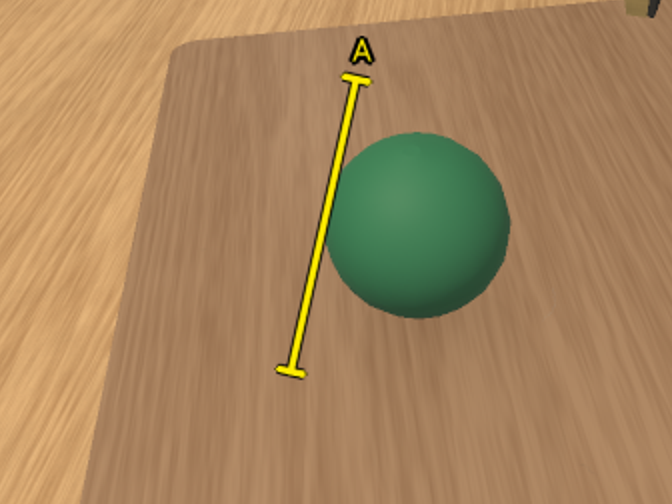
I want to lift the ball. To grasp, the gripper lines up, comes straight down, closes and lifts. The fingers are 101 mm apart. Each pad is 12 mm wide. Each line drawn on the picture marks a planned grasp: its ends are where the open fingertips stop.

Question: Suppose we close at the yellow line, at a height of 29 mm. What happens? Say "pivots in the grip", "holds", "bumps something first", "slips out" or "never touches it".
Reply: slips out
